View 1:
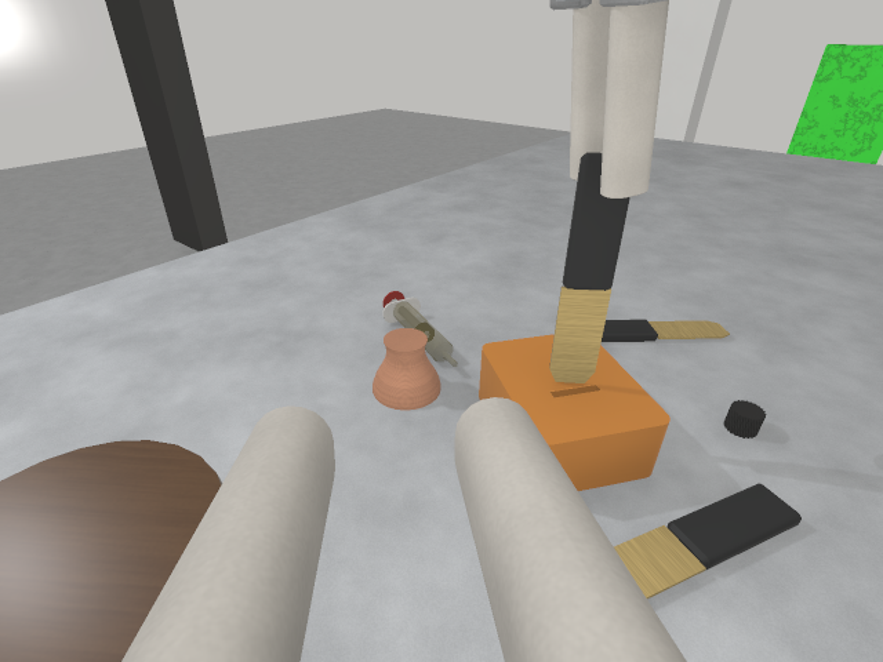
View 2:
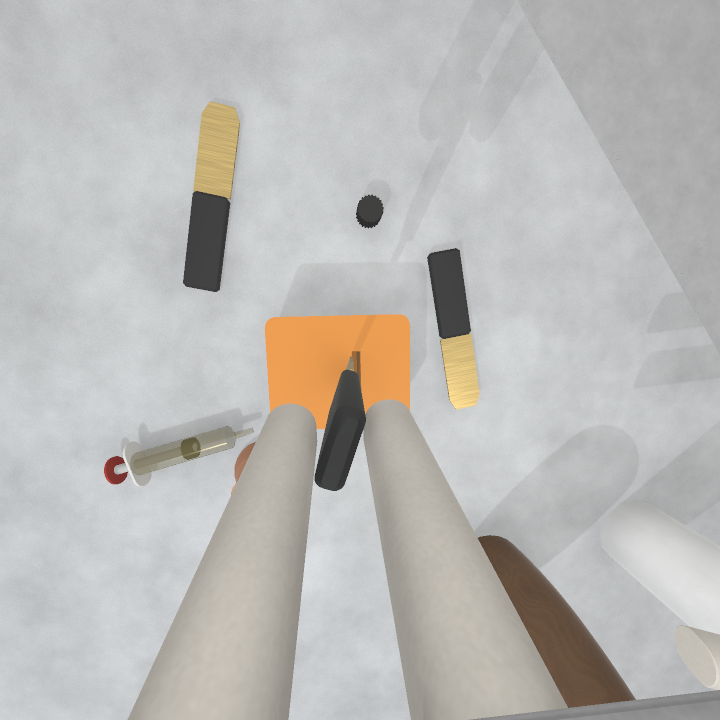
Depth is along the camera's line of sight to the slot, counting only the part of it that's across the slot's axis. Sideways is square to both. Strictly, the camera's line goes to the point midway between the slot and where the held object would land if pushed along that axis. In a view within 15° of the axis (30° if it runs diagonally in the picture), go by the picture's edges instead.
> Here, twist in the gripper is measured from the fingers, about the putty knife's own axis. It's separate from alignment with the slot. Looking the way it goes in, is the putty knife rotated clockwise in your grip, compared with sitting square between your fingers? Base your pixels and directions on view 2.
Yes
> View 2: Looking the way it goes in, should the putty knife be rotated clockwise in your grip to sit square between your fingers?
No
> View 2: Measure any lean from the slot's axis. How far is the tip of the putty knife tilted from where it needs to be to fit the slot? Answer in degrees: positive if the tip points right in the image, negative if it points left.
+2°
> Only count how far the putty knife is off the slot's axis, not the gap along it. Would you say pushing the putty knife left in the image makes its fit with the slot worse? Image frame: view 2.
Yes
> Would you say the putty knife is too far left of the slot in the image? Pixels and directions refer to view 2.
Yes
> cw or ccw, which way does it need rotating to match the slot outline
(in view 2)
ccw
